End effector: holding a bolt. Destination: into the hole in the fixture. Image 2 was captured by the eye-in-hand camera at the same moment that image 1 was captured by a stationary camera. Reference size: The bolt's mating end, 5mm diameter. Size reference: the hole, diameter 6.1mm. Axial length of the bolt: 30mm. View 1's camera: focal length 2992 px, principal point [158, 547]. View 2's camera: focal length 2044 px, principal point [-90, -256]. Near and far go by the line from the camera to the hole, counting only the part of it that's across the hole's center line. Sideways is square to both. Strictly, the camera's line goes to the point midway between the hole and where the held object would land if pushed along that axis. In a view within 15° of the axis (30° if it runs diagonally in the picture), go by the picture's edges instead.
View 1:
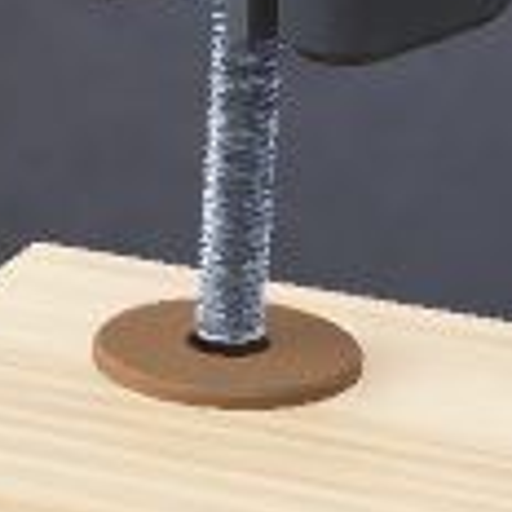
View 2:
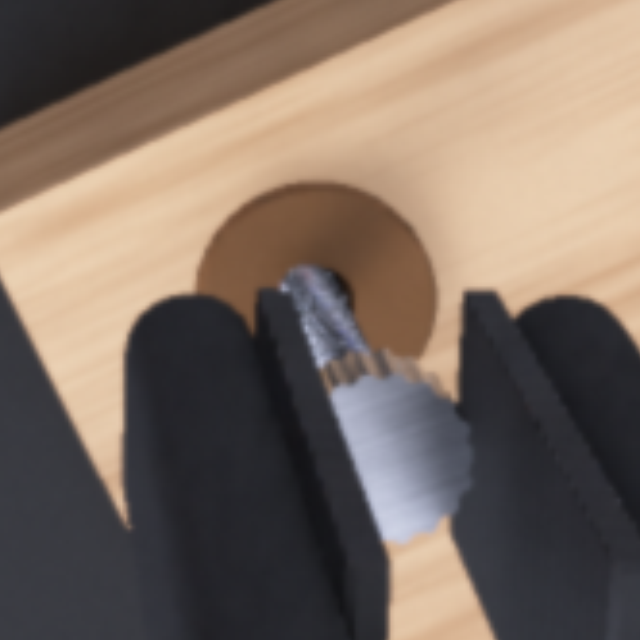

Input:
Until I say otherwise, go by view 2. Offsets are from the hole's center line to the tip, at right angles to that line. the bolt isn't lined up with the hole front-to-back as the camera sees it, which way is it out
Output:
forward, toward the camera
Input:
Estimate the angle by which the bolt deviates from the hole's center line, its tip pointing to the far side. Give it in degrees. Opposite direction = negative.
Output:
0
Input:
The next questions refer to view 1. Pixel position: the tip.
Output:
[229, 333]
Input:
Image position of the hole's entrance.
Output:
[228, 341]
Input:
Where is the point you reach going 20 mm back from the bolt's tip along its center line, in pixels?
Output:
[246, 63]
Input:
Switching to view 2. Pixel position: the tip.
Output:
[307, 292]
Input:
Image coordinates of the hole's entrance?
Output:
[317, 303]
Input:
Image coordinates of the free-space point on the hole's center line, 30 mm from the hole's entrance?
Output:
[397, 472]
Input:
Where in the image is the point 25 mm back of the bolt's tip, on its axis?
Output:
[369, 427]
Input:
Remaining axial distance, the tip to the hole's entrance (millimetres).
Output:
0 mm
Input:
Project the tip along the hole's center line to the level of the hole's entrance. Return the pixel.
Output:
[307, 292]
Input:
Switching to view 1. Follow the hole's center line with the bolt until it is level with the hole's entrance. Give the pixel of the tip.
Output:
[229, 335]
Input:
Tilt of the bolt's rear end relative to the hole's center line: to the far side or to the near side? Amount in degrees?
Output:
0°
